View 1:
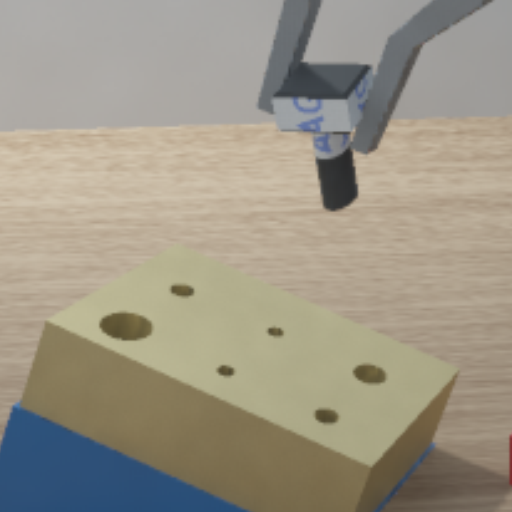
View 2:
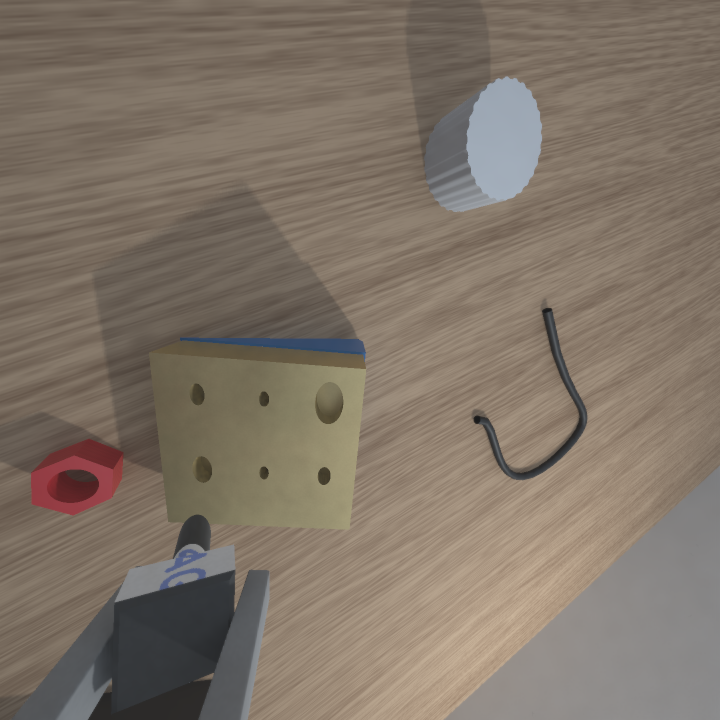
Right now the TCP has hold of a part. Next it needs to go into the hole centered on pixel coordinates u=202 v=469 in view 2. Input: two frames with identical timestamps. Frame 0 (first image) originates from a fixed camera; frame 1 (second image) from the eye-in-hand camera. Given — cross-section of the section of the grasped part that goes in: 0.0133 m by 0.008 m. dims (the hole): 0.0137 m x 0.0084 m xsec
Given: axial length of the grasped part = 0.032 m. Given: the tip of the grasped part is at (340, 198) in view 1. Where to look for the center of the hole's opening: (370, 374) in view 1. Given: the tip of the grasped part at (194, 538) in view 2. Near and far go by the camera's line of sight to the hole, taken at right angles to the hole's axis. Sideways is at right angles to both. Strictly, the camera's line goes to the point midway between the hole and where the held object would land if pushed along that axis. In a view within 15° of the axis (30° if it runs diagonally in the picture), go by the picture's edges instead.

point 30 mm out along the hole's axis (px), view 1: (409, 269)
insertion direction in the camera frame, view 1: [-0.35, 0.88, 0.33]
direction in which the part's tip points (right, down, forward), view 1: [0.09, 0.85, 0.52]
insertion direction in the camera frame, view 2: [-0.04, -0.27, 0.96]
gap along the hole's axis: 43.7 mm
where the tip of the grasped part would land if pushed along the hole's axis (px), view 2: (247, 449)
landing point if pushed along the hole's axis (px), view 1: (284, 355)
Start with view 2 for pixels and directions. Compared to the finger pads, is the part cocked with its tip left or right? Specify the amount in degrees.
left, 22 degrees
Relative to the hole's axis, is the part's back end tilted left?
no
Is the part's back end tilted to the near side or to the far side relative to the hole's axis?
near side
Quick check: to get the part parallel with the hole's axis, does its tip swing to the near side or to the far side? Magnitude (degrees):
near side, 26 degrees
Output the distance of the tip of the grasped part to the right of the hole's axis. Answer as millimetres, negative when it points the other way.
11.1
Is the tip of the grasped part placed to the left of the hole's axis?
no
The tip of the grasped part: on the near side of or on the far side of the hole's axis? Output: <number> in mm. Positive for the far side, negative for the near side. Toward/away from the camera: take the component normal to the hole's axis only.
-20.3
